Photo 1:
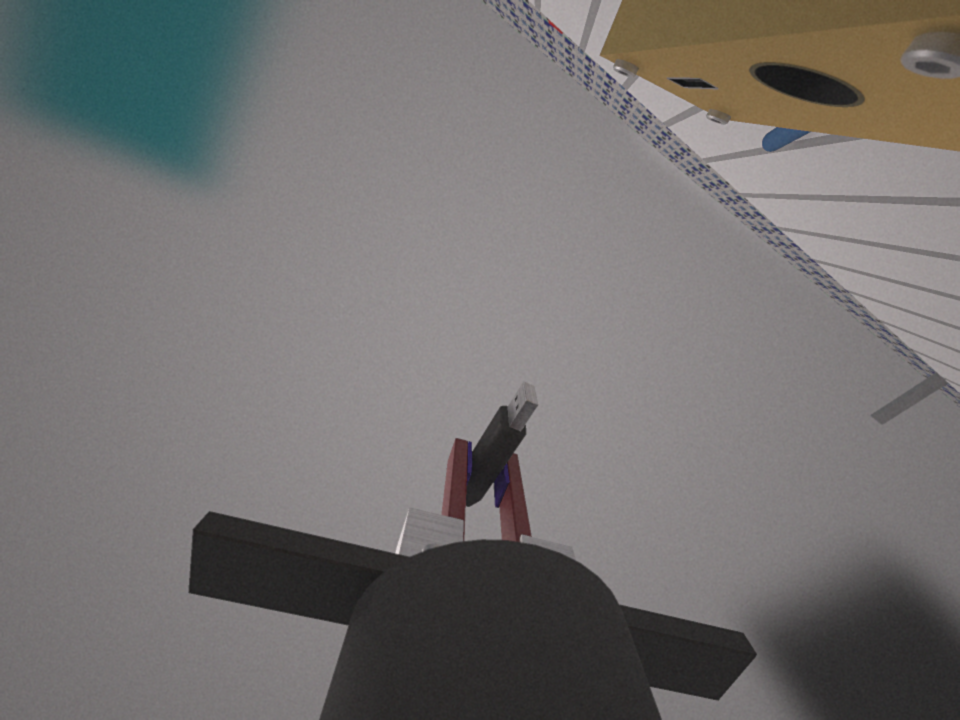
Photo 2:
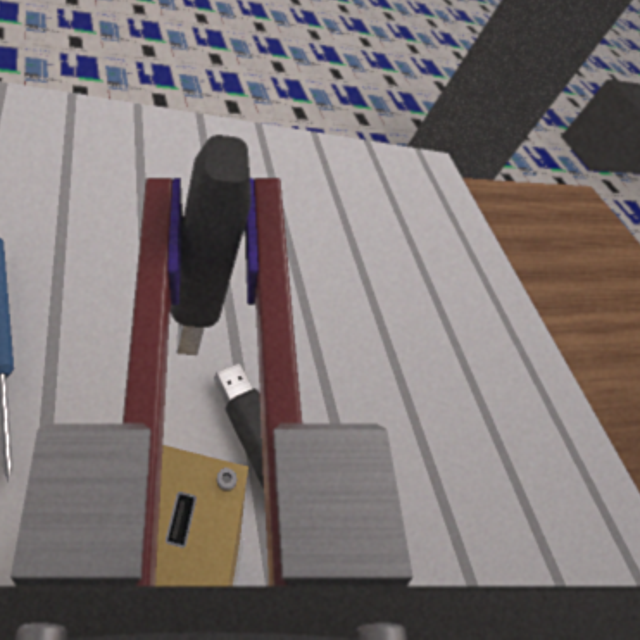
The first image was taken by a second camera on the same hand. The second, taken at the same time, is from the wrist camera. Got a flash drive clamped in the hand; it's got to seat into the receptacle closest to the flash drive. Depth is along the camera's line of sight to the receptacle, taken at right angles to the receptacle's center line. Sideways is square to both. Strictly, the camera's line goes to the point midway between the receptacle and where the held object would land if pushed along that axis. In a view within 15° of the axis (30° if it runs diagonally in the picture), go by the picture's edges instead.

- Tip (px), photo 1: (530, 392)
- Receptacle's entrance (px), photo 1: (691, 83)
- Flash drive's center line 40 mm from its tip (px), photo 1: (477, 474)
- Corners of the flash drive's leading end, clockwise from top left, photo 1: (523, 380), (534, 385), (539, 405), (526, 399)
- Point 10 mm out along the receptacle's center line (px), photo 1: (665, 132)
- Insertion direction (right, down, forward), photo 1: [0.33, -0.79, -0.52]
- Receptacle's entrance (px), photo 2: (181, 518)
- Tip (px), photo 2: (188, 328)
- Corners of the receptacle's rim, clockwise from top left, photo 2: (179, 493), (194, 497), (183, 545), (167, 541)
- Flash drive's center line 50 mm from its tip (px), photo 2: (225, 164)
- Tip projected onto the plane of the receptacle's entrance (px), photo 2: (182, 539)
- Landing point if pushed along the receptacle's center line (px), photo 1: (698, 80)
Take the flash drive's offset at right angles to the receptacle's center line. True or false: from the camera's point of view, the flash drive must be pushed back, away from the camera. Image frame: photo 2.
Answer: True
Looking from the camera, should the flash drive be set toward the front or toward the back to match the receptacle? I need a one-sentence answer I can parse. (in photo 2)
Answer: It should be set toward the back.
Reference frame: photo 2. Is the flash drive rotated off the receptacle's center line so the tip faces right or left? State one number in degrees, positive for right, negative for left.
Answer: -6.5
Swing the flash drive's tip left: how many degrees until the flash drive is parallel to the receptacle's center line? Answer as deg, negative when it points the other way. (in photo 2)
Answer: -6.5
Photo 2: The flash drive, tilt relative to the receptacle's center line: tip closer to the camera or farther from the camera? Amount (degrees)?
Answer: Farther, 5.9 degrees
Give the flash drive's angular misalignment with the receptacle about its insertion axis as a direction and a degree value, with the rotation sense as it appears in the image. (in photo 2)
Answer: anticlockwise 12.9 deg
